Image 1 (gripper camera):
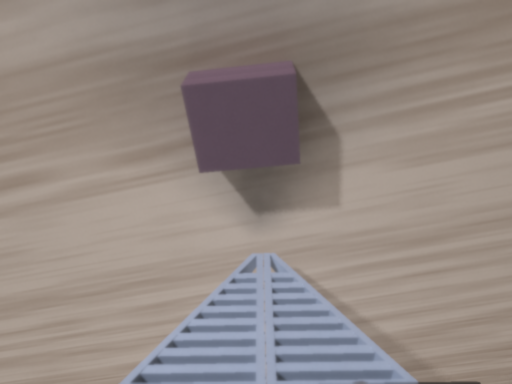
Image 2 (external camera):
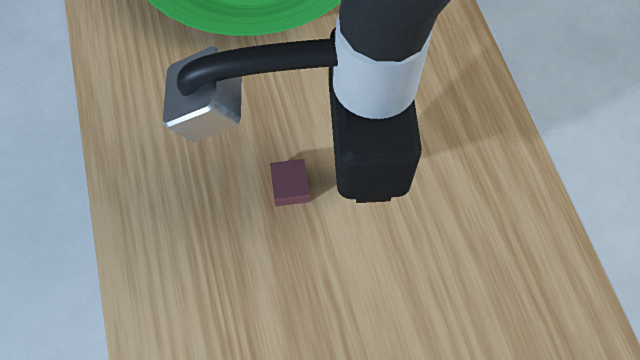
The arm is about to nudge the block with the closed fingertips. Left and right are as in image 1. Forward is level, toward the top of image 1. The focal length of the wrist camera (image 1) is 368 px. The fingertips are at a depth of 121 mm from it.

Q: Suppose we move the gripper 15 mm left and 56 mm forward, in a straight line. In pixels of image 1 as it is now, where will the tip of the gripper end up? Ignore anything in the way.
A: [203, 87]

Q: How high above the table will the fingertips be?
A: 7 mm

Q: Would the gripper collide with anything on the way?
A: Yes

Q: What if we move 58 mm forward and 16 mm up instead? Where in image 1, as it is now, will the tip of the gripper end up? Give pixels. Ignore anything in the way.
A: [267, 103]

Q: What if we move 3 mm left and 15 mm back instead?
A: [255, 291]
